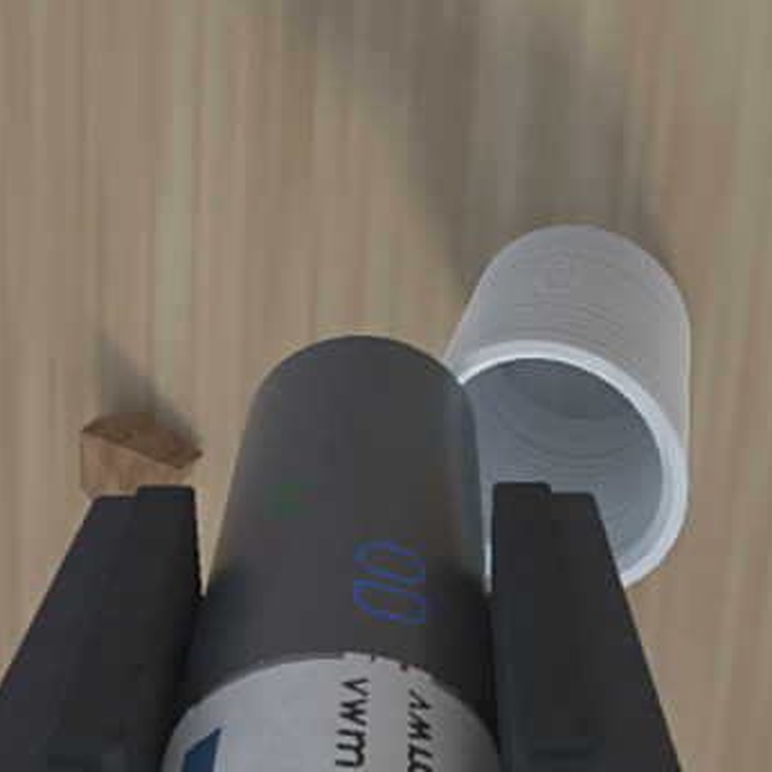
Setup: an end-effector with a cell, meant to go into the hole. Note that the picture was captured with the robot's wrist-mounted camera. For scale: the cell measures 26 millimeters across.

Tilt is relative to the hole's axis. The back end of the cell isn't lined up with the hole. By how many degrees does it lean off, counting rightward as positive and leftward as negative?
+17°

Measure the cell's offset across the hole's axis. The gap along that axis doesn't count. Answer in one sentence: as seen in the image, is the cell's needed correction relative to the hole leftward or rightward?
Its needed correction is rightward.

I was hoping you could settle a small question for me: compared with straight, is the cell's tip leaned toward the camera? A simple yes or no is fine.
Yes

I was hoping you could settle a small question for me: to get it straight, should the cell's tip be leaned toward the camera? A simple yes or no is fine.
No

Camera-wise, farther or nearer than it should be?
Nearer
